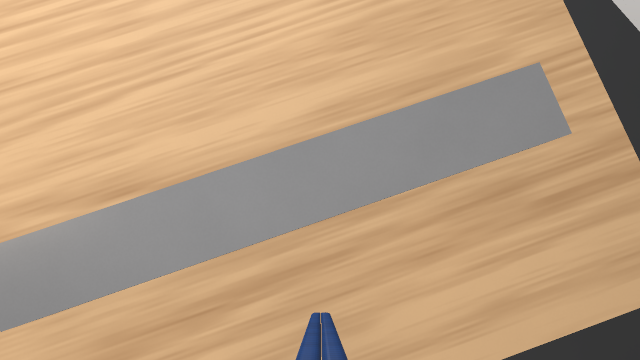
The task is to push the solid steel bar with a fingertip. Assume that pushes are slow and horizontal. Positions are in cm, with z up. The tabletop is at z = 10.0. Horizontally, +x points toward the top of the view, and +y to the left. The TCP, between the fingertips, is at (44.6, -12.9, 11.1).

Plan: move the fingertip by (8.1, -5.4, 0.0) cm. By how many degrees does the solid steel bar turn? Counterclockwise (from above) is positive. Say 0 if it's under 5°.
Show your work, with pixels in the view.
The push goes from (320, 318) to (451, 113).
In the view, it goes mostly up.
The center of mass is at (287, 192).
The push's line passes right of the center of mass.
Pushing up, right of the center of mass, turns it counterclockwise.
Answer: 12

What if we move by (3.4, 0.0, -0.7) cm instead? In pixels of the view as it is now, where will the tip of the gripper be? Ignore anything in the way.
(320, 228)

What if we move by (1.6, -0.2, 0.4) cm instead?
(325, 275)
